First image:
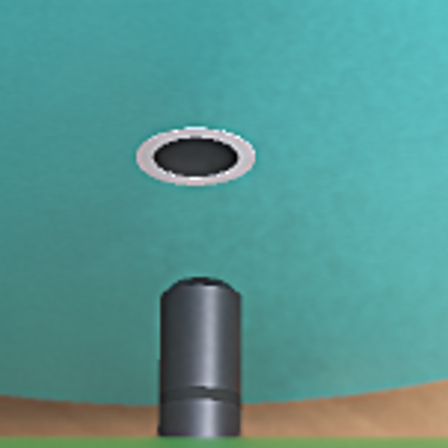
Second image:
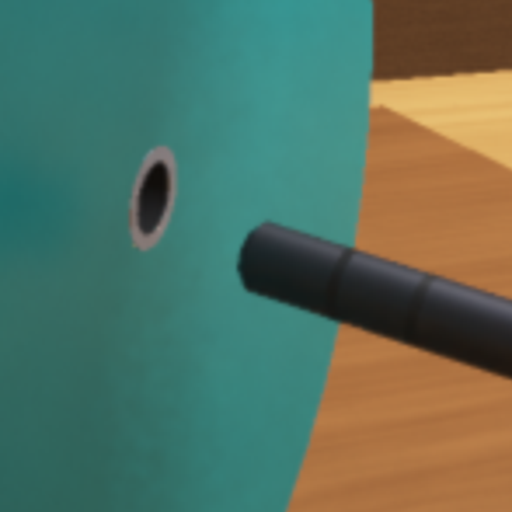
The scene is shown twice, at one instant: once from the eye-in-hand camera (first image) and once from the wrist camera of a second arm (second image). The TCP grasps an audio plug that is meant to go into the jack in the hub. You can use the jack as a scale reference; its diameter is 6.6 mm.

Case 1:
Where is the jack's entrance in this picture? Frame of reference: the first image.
(195, 157)
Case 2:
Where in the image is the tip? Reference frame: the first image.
(201, 286)
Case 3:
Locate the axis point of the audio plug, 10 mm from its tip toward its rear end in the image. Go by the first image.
(199, 409)
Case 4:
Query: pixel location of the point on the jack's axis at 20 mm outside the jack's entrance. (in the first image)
(200, 397)
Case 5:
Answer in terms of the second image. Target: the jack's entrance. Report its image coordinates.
(153, 197)
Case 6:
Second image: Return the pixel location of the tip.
(249, 253)
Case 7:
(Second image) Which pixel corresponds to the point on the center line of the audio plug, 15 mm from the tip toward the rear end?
(404, 304)
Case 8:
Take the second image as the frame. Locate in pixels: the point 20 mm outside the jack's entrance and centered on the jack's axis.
(360, 242)
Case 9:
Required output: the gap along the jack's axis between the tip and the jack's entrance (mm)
9.7
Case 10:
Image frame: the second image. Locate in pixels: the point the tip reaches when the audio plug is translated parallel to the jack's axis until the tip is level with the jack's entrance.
(151, 231)
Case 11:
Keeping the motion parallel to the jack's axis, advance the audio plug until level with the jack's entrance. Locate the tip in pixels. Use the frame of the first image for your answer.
(199, 176)
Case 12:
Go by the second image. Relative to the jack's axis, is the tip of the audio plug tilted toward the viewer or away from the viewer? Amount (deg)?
0°
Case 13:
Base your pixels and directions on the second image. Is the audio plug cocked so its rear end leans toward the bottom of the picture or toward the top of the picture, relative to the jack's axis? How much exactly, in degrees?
5° down
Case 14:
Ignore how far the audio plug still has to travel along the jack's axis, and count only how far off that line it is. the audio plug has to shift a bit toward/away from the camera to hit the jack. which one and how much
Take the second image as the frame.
toward, 1.2 mm
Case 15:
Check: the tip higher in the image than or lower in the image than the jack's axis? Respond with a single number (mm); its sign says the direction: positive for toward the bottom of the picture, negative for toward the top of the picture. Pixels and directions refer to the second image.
2.9
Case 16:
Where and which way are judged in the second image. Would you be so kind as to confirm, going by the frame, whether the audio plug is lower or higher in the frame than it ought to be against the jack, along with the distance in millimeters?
Lower, 2.9 mm
